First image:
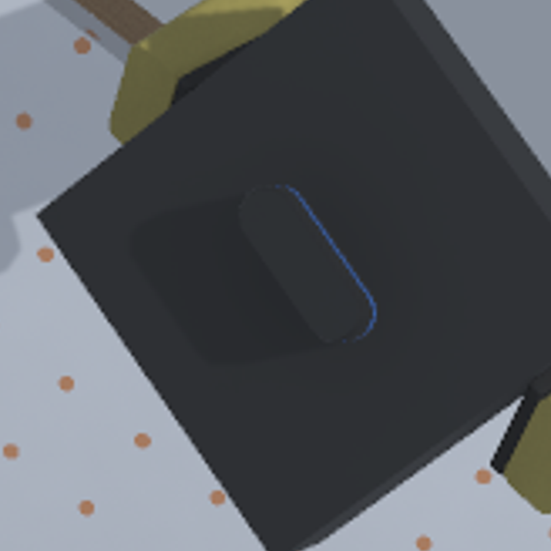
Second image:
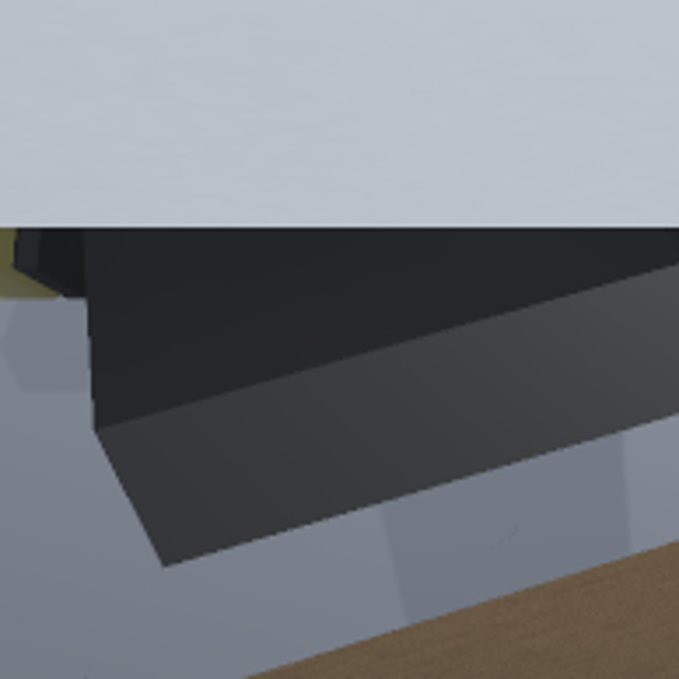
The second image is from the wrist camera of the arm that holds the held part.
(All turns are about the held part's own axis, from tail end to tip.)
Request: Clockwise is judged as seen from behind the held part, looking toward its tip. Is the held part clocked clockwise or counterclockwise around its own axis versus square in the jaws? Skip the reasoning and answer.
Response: counterclockwise

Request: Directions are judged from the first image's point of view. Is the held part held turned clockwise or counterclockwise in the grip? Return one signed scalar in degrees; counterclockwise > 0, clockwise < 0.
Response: -16
